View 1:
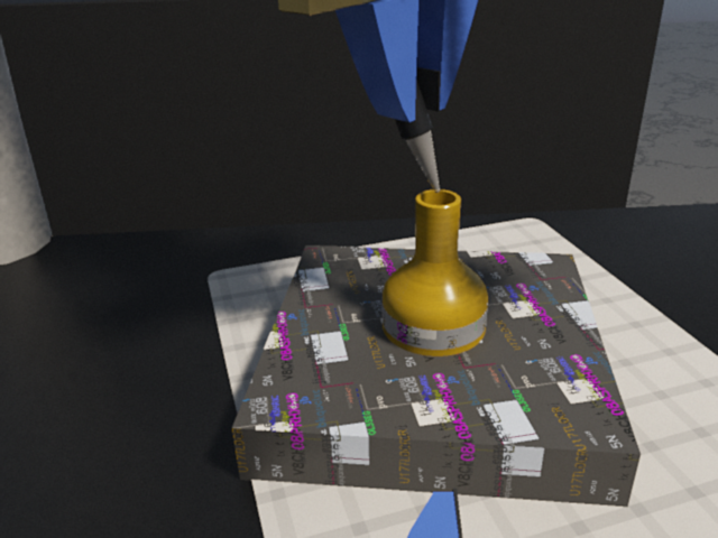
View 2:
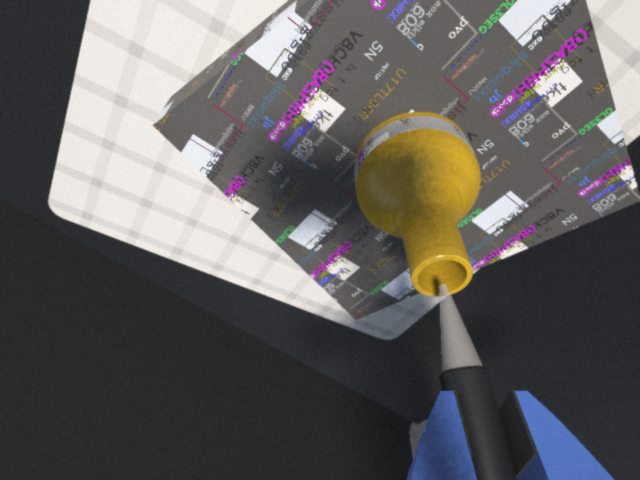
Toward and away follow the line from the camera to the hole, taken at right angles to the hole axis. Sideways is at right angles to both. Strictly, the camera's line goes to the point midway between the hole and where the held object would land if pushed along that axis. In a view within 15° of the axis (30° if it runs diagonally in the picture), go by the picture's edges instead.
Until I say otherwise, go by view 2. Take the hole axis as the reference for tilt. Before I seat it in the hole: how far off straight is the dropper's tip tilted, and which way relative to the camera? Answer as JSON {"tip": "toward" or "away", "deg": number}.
{"tip": "toward", "deg": 22}
